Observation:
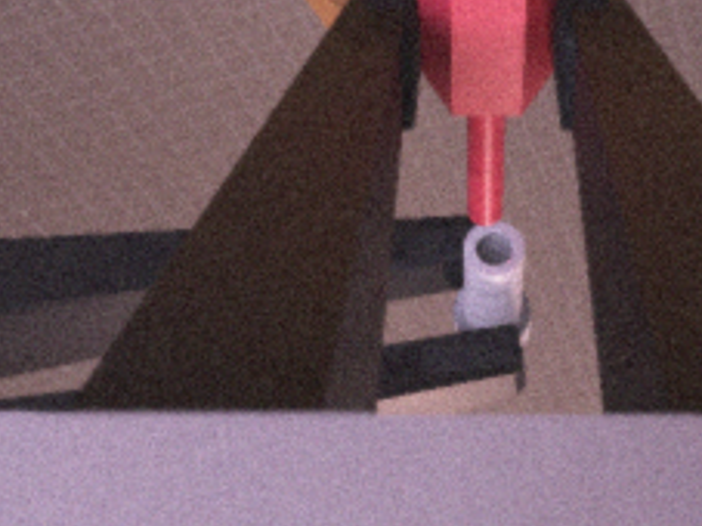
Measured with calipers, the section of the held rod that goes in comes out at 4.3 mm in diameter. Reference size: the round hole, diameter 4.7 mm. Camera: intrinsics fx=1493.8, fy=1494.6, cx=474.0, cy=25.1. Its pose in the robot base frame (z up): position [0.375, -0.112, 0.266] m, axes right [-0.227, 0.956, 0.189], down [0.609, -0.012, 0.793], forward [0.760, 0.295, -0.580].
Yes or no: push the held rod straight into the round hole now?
No. Swing the held rod's back end 6° nearer to the camera, pivoting on its tip. Shift the held rod 1 mm to the right and 1 mm nearer to the camera. Then slide it straight in.
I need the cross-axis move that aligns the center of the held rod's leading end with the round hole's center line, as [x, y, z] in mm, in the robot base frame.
[-0.2, 1.1, 0.8]
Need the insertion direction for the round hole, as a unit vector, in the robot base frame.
[0.97, 0.23, -0.01]
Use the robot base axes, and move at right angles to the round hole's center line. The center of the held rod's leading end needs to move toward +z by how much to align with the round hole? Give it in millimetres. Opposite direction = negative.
+1
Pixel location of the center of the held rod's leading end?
(485, 211)
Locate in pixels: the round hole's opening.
(494, 247)
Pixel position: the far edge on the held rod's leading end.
(485, 196)
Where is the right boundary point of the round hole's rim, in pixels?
(512, 248)
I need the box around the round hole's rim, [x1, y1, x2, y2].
[476, 231, 512, 264]
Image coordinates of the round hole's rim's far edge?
(494, 231)
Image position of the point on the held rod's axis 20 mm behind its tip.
(486, 109)
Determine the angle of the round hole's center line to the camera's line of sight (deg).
27
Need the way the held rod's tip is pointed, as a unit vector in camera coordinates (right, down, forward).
[0.00, 0.67, 0.74]
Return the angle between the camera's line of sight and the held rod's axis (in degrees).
35
